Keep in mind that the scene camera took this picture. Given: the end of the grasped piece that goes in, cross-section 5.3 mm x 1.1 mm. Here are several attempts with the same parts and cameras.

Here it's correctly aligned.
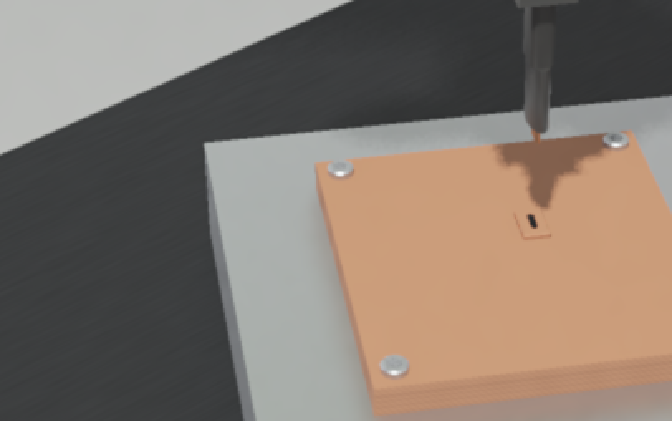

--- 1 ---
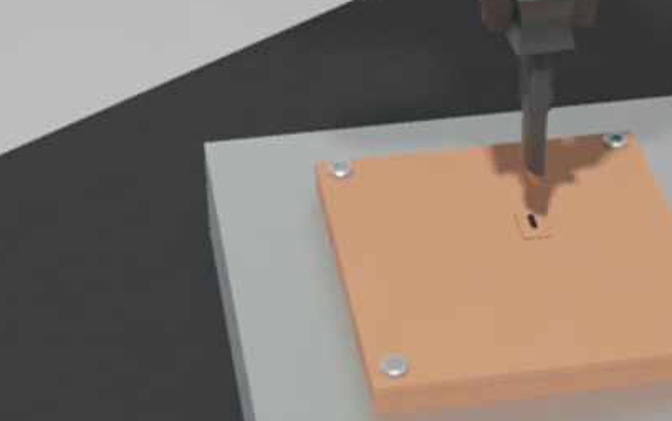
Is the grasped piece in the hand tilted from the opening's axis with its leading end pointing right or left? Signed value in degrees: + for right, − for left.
0
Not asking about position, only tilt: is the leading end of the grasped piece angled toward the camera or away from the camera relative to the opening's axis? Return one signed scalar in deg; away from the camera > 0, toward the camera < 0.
0
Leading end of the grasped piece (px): (532, 179)
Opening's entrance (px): (532, 221)

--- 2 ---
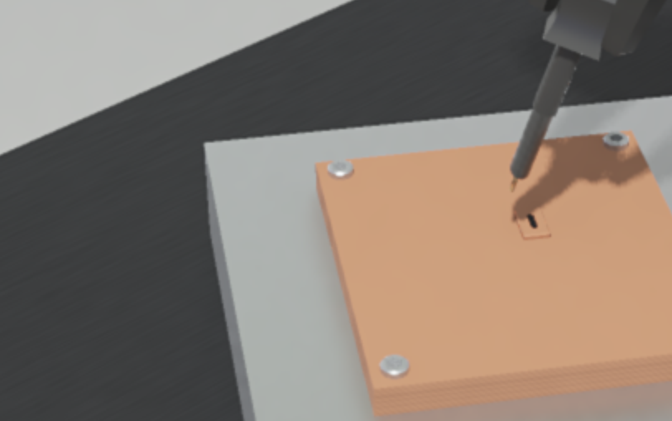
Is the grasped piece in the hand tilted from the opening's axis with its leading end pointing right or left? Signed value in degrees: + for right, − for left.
-19
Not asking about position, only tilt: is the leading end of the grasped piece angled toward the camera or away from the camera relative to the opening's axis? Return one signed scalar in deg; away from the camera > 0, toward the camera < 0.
-11
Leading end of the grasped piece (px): (512, 187)
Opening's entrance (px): (532, 221)

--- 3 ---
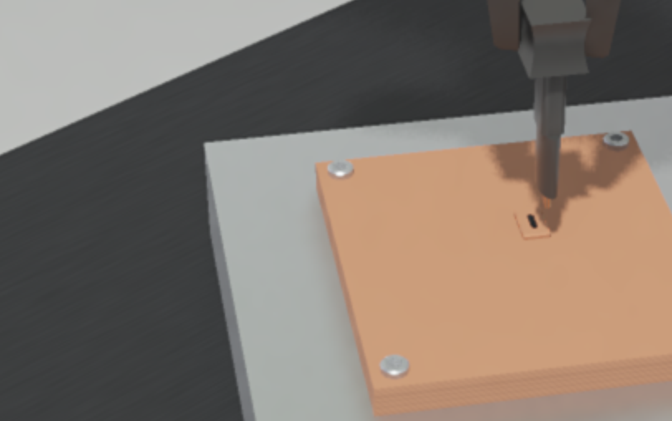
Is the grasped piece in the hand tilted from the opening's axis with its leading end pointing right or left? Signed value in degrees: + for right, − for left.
0
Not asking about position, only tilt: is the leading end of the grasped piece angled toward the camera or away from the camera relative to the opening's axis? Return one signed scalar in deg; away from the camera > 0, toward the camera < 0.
0
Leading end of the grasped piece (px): (545, 202)
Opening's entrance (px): (532, 221)
